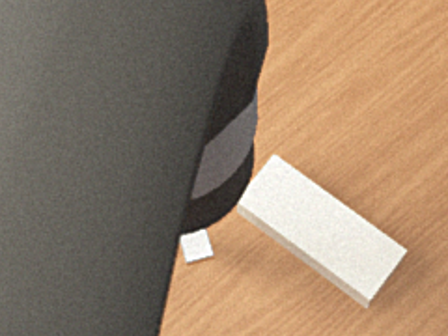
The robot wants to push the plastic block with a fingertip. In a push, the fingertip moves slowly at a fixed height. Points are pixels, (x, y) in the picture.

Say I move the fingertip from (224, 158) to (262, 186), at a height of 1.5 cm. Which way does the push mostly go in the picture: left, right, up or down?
right

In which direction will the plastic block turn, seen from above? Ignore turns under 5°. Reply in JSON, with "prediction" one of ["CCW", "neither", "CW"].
{"prediction": "neither"}
